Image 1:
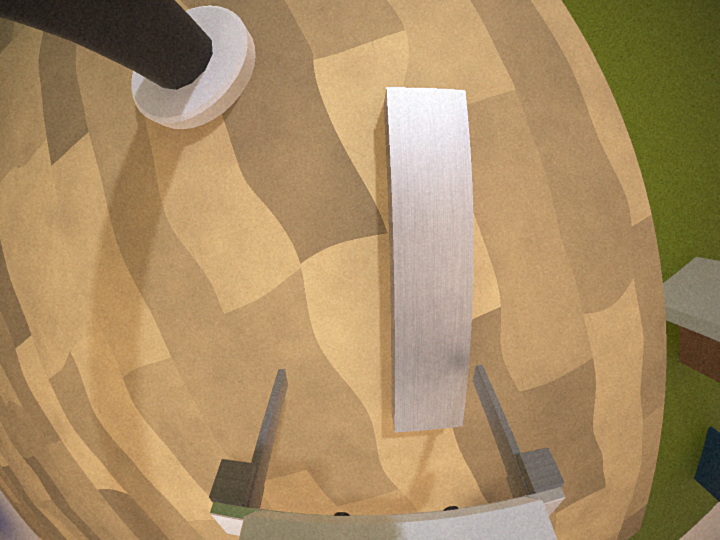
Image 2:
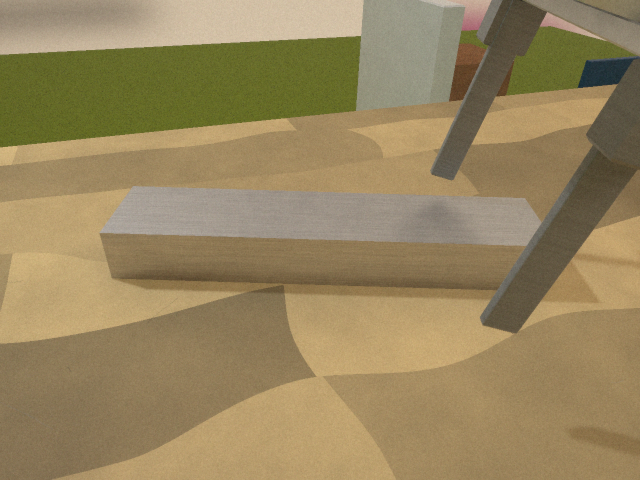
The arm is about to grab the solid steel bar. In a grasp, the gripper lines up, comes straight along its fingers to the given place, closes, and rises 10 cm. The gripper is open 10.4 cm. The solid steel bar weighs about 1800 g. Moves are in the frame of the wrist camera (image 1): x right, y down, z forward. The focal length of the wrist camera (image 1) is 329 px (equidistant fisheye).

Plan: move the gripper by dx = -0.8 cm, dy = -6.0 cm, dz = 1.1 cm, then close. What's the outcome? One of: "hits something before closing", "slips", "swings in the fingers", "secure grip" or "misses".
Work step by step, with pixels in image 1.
Open fingertips: [275, 268] and [458, 265]
Their height above the table: 1.6 cm
Way in: a finger hits the solid steel bar at [467, 282].
Answer: hits something before closing
